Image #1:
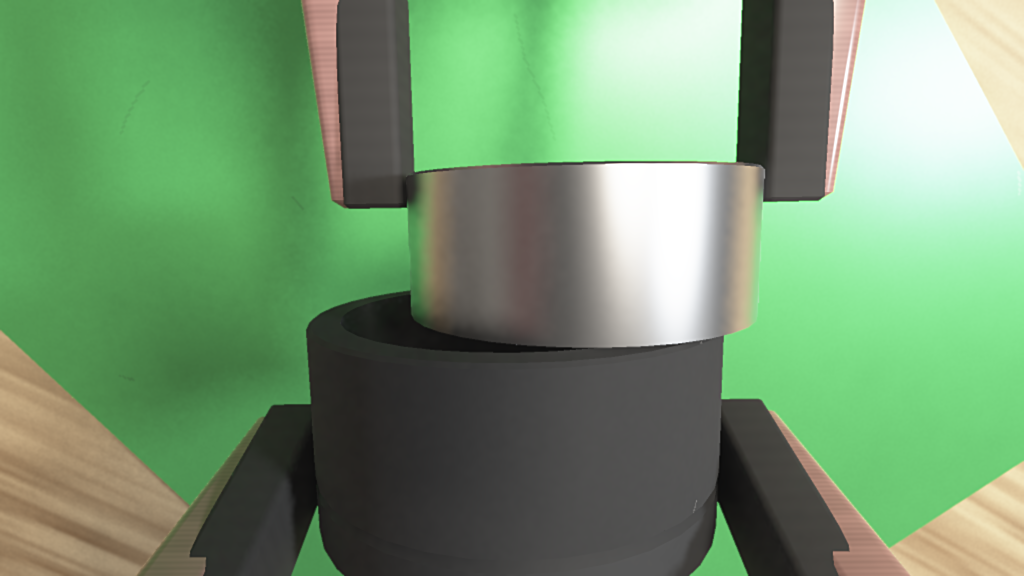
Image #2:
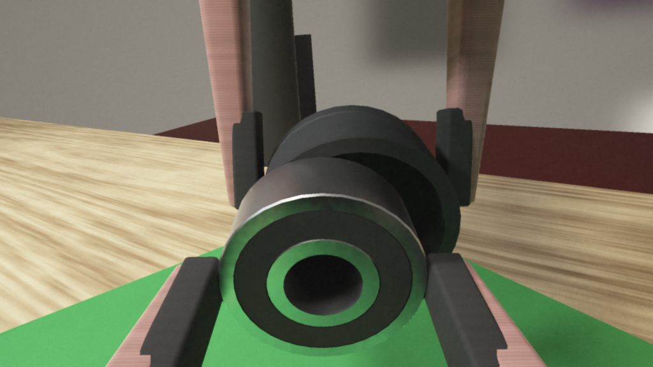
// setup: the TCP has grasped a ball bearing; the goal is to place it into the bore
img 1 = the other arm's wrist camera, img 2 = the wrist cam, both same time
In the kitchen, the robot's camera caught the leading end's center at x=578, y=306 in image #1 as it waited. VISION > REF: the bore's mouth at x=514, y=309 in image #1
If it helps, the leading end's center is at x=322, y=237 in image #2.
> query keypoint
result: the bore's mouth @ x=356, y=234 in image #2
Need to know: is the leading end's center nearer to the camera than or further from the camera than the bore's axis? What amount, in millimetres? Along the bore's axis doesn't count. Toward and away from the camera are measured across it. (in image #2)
0.1 mm further

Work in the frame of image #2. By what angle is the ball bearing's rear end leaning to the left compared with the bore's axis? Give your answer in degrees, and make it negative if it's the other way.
0
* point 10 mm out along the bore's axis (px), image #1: x=512, y=224
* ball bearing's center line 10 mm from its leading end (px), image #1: x=578, y=221
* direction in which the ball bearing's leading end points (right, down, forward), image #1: [0.02, 0.99, 0.14]
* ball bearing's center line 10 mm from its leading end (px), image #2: x=323, y=266
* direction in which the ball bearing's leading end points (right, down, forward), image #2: [-0.01, -0.45, 0.89]
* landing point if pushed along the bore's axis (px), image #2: x=322, y=237
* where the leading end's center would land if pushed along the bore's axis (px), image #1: x=578, y=307
